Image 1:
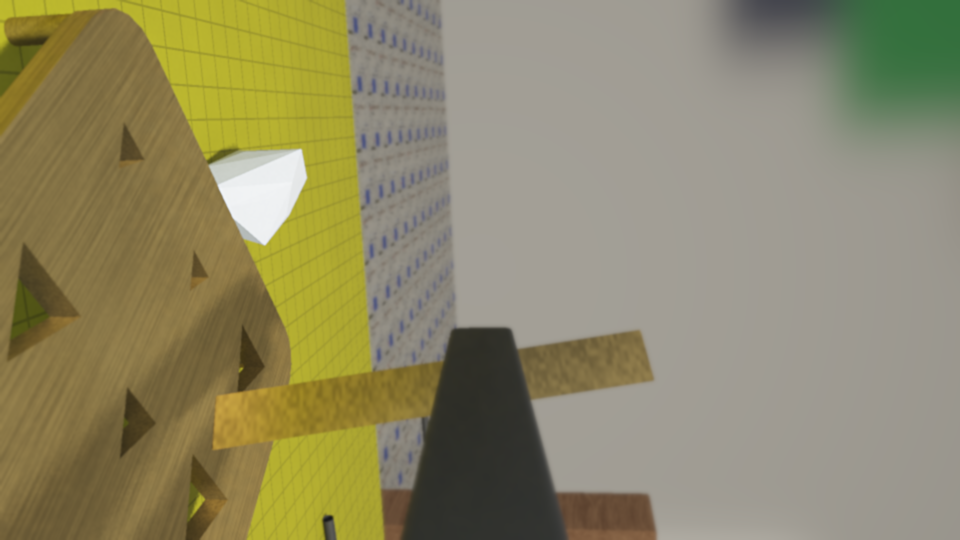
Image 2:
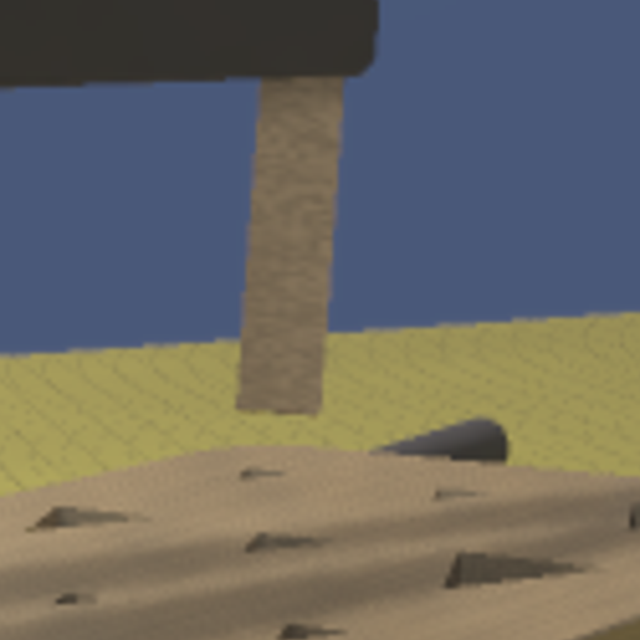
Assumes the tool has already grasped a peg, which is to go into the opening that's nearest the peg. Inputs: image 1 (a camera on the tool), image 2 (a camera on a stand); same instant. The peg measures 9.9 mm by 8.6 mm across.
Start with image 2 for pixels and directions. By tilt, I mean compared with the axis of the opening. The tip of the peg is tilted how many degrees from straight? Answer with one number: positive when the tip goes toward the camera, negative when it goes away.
+8°
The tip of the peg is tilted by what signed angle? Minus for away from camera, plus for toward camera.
+8°
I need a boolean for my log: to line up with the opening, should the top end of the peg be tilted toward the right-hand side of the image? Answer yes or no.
no
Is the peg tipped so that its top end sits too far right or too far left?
right
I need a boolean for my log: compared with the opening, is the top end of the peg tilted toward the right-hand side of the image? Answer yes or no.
yes
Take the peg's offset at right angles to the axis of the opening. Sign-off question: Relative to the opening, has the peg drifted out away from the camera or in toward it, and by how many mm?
In toward the camera, 1.0 mm
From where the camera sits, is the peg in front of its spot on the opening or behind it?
in front
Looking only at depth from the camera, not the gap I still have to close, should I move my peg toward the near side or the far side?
Toward the far side.
